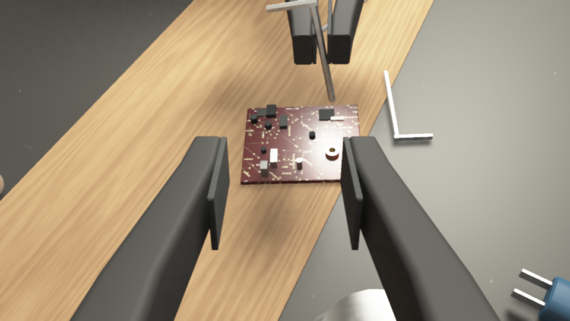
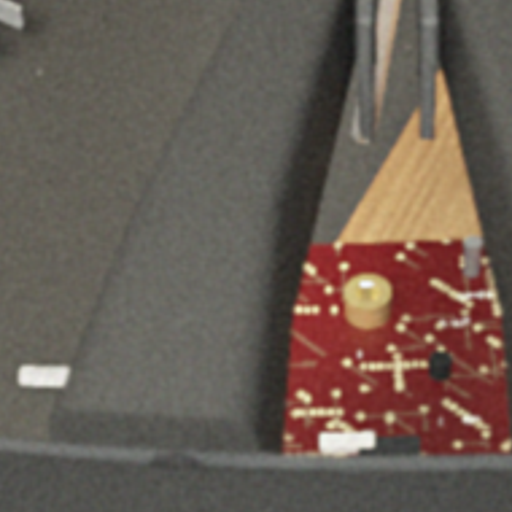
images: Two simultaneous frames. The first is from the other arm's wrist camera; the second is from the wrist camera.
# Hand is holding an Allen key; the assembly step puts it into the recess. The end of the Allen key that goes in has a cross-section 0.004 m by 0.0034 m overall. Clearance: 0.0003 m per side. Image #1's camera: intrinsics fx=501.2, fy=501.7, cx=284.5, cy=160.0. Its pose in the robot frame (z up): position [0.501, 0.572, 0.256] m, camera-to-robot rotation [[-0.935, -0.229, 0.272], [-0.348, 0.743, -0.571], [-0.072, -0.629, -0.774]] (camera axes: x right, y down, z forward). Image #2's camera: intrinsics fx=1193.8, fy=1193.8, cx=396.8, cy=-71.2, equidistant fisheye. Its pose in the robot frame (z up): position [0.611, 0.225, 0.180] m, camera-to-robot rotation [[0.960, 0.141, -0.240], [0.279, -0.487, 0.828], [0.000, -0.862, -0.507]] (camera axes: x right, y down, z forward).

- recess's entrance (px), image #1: (332, 150)
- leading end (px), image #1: (332, 100)
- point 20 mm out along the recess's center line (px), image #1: (332, 128)
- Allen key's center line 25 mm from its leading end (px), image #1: (325, 67)
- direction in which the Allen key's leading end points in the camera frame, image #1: [0.21, 0.63, 0.74]
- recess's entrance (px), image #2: (367, 291)
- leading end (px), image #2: (363, 136)
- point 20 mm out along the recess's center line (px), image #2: (365, 217)
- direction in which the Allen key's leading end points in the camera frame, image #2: [-0.15, 0.85, 0.51]
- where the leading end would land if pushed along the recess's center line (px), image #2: (367, 301)
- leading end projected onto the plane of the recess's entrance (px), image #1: (332, 147)
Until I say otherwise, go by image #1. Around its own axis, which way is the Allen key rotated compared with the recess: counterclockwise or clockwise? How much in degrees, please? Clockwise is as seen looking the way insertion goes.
Can't tell exactly from this view: somewhere between 17 deg clockwise and 25 deg counterclockwise. I'd look again from closer, or from another side.
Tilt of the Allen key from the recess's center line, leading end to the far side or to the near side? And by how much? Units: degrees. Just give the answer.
1 deg to the near side
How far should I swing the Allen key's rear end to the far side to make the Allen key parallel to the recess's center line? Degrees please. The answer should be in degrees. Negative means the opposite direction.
-1
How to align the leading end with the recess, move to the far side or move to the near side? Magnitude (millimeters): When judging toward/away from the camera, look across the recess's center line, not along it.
3 mm to the near side
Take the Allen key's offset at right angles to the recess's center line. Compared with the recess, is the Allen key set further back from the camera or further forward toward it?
Further back
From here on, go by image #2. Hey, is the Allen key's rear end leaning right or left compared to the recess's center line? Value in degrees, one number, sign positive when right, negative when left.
8
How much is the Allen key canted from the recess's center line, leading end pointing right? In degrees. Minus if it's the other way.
-8
